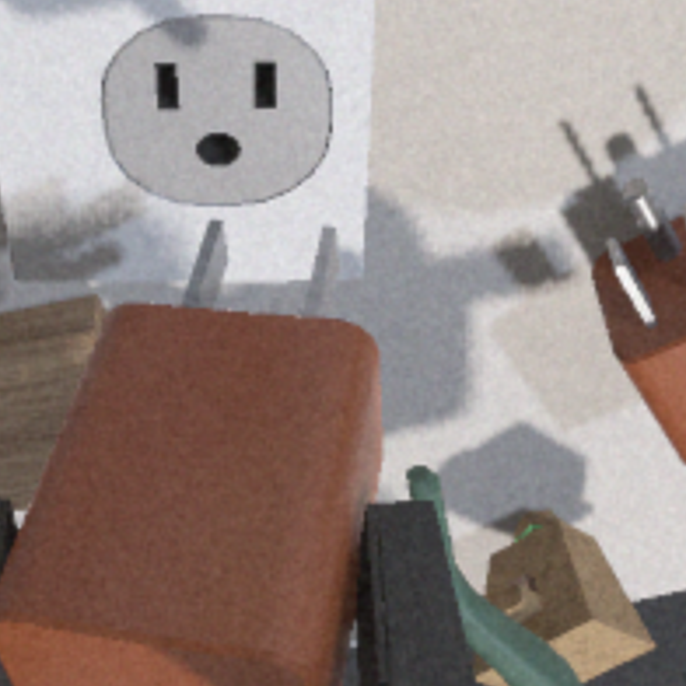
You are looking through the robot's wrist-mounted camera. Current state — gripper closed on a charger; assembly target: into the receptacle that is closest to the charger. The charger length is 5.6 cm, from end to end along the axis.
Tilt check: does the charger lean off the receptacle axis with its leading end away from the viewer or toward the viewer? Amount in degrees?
Away, 1°
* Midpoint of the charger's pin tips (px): [279, 273]
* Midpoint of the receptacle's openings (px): [217, 116]
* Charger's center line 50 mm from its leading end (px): [174, 651]
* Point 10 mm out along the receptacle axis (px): [216, 165]
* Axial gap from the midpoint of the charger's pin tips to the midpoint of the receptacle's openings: 29.7 mm
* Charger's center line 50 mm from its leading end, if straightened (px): [291, 663]
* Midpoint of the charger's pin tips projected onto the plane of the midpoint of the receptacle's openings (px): [273, 112]
